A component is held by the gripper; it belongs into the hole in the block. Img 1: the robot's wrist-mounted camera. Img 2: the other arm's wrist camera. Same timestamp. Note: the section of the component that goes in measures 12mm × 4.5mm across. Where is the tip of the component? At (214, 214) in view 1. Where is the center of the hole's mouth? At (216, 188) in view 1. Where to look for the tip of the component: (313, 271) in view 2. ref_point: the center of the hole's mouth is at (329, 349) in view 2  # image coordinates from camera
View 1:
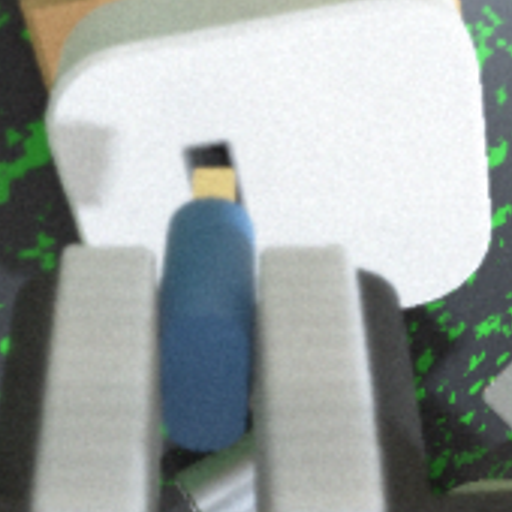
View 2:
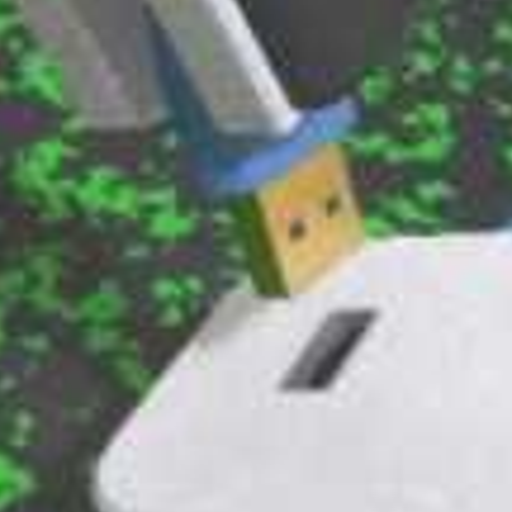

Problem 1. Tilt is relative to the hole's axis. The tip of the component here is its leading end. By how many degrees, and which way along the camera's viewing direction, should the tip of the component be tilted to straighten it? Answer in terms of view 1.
6.8° toward the camera

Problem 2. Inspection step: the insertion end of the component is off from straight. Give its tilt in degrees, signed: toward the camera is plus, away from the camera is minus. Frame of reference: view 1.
-6.8°

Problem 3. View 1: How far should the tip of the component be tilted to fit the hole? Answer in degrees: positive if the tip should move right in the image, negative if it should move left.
-1.9°

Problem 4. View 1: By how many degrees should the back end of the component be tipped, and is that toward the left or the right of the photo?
1.9°, toward the right.

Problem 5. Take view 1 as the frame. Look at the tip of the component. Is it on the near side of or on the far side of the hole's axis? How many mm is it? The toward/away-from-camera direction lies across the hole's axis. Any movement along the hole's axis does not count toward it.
near side, 1.9 mm

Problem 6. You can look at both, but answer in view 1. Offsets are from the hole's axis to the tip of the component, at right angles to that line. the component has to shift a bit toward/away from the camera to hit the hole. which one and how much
away, 1.9 mm

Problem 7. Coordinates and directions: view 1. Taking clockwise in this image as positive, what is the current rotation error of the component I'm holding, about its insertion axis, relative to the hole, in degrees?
+11.7°
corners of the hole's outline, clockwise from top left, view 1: (185, 149), (226, 142), (246, 224), (206, 231)
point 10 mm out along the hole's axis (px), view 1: (217, 240)
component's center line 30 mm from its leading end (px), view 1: (204, 384)
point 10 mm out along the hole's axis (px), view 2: (296, 264)
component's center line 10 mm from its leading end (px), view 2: (283, 175)
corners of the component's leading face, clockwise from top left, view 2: (255, 299), (333, 241), (368, 243), (291, 302)
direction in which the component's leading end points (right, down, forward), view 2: [0.31, 0.90, 0.31]
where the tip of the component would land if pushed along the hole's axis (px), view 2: (338, 337)
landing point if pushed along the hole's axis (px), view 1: (213, 175)
